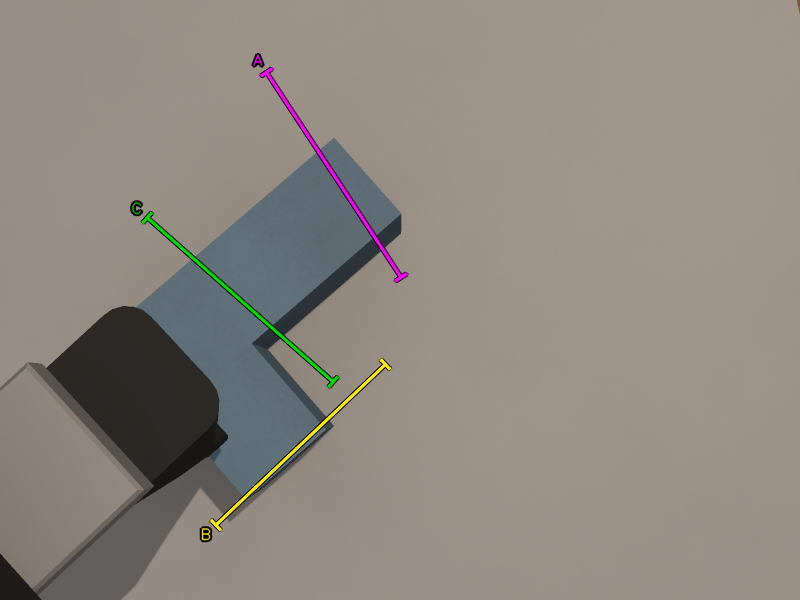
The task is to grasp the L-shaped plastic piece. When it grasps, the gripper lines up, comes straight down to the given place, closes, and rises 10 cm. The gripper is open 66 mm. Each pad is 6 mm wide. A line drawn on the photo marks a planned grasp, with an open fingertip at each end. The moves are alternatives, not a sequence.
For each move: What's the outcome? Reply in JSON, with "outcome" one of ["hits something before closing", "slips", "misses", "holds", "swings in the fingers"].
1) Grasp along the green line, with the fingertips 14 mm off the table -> {"outcome": "holds"}
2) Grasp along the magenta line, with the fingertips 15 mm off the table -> {"outcome": "holds"}
